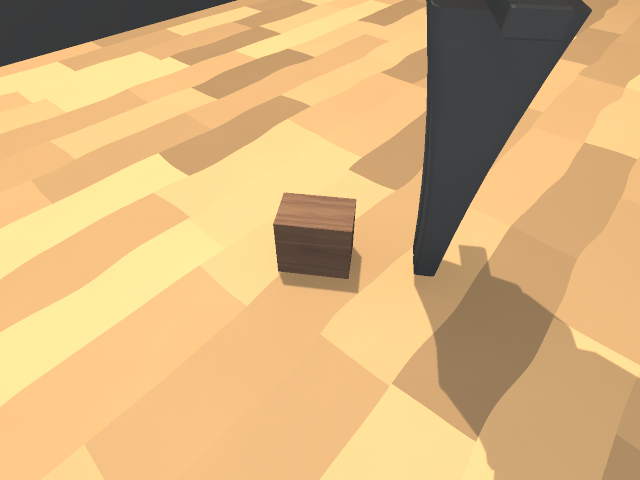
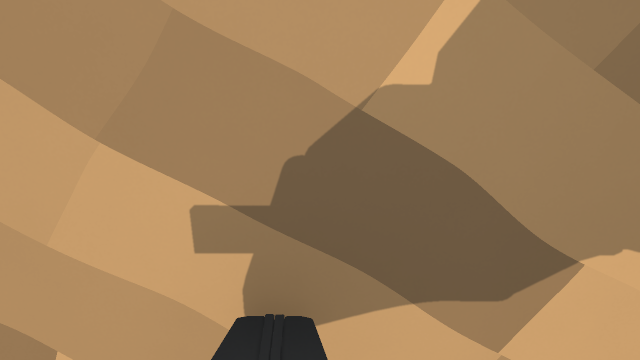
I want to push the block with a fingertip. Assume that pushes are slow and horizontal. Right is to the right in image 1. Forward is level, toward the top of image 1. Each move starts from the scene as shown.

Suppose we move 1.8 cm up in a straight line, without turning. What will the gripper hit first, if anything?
Nothing

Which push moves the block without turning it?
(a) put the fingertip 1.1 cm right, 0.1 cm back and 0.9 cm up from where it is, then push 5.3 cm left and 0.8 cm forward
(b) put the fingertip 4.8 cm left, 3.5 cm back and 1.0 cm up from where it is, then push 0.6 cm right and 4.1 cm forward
(a)

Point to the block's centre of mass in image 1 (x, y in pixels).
[316, 236]
